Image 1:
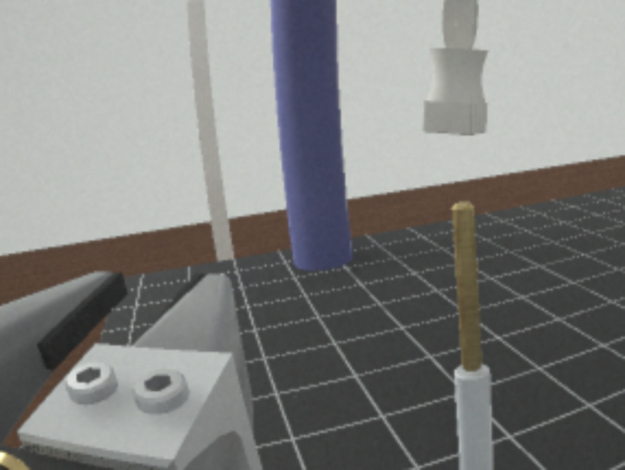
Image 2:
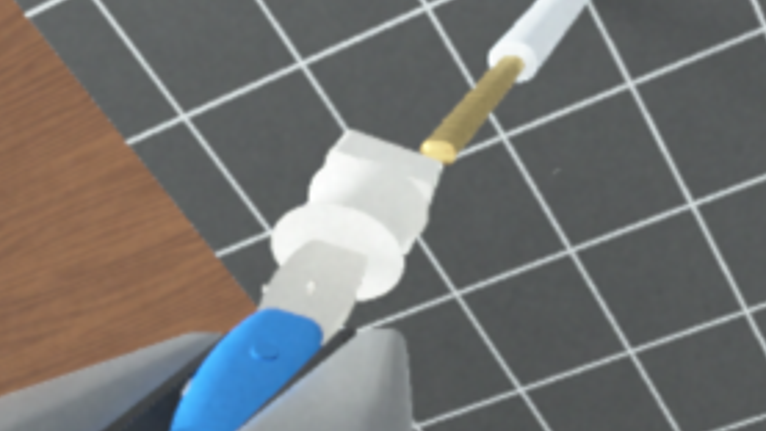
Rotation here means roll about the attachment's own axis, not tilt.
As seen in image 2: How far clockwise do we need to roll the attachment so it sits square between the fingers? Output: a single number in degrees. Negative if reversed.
-27
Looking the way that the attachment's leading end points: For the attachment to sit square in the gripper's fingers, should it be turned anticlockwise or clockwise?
Anticlockwise
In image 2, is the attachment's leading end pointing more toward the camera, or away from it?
Away
